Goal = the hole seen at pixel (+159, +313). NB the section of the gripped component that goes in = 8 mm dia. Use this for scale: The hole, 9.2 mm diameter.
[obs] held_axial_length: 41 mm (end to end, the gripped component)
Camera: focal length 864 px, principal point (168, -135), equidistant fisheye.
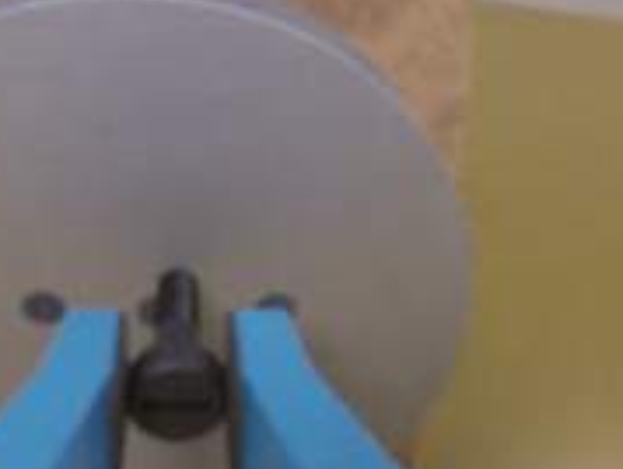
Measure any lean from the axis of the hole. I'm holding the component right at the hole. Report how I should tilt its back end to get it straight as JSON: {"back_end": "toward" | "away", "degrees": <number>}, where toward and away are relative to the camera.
{"back_end": "away", "degrees": 6}
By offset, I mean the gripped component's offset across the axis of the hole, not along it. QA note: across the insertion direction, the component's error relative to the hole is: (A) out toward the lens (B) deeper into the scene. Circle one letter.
A
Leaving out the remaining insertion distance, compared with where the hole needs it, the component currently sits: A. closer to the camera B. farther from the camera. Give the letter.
A
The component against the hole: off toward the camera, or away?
toward the camera
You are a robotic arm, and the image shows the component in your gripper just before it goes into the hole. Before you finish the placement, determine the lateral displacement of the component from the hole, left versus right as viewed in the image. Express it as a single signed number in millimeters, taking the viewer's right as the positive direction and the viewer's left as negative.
+3.3 mm
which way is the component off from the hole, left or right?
right
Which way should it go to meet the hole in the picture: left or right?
Left
